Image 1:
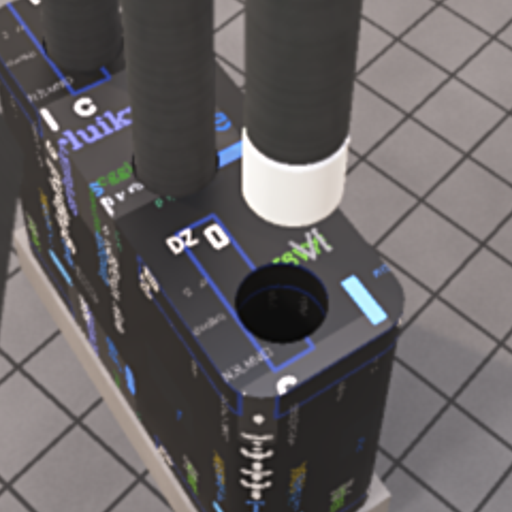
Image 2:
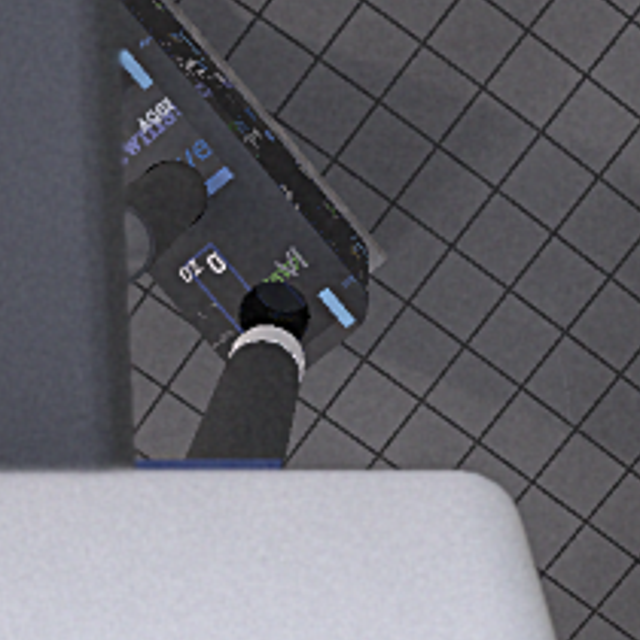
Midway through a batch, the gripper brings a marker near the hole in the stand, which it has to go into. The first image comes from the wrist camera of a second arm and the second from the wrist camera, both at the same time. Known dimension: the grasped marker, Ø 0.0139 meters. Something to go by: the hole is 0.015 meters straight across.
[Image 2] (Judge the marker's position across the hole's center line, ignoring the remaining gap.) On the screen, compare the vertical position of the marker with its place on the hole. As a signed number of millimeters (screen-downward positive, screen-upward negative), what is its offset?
+2.3 mm

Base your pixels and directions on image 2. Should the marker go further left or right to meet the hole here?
left

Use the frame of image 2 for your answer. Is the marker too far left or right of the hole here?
right
